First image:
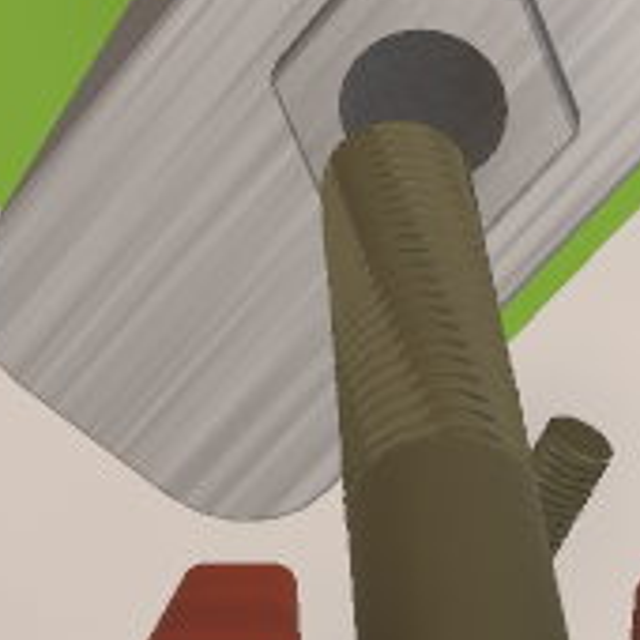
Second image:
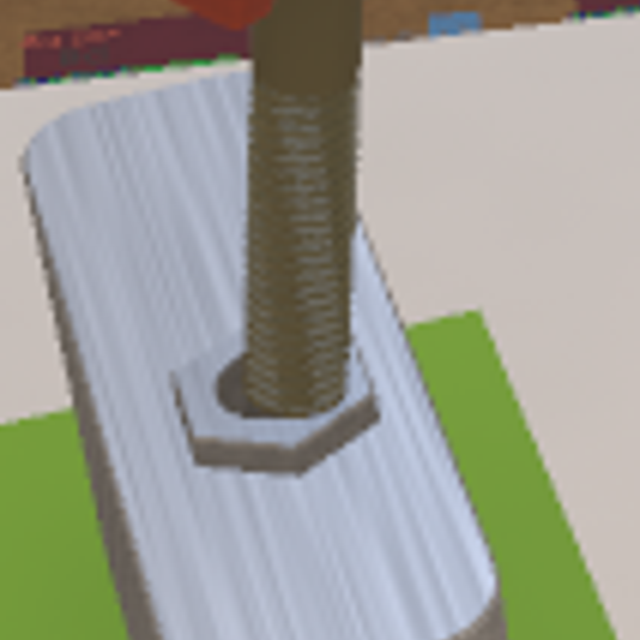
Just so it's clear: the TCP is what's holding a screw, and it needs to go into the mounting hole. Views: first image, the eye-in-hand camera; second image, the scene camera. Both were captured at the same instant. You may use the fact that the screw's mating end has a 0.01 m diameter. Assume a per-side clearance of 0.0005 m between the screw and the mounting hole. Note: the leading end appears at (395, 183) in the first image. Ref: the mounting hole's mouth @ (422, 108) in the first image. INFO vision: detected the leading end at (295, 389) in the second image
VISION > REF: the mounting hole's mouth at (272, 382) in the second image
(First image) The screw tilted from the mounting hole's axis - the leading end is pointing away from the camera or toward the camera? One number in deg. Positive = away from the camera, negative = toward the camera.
-3.1
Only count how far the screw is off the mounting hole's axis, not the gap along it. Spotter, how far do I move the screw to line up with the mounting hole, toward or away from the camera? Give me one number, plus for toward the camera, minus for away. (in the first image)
+4.7 mm
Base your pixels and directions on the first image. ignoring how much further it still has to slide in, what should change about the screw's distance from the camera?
make it closer
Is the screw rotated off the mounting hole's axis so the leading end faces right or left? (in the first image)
left
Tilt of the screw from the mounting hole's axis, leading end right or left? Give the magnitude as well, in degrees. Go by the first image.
left, 9.3 degrees
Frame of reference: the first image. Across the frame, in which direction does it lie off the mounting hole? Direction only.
left
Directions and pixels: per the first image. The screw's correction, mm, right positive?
0.7 mm
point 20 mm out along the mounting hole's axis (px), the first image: (397, 237)
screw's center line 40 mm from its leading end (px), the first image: (452, 575)
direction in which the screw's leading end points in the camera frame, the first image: [0.02, -0.43, 0.90]
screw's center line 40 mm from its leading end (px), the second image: (307, 22)
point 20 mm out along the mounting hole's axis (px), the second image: (242, 215)
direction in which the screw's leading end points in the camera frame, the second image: [-0.07, 0.84, 0.54]
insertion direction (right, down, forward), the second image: [0.09, 0.80, 0.60]
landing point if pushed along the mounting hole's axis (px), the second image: (298, 406)
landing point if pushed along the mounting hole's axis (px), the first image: (398, 171)
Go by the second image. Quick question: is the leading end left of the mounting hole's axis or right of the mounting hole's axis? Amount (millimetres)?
right, 2.0 mm
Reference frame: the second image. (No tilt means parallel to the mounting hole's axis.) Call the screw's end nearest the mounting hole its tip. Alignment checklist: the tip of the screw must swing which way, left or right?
right
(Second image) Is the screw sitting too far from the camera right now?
No
